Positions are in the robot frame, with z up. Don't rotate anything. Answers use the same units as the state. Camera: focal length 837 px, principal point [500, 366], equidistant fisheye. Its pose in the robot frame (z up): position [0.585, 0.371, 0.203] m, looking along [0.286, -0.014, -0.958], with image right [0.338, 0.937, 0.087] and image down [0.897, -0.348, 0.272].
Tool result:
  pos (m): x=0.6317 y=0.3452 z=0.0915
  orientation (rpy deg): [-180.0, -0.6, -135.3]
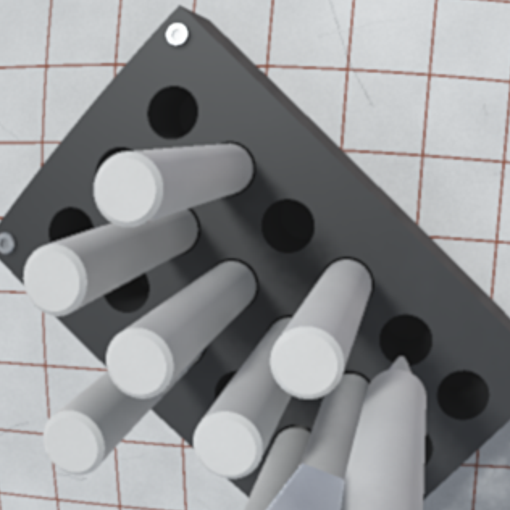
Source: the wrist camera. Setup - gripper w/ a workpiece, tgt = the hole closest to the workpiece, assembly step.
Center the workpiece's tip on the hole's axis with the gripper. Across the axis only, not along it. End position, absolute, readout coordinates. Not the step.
x=0.6303 y=0.3466 z=0.0915

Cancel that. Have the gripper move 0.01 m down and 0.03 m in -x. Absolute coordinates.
x=0.6017 y=0.3452 z=0.0815

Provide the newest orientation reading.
[-180.0, -0.6, -135.3]
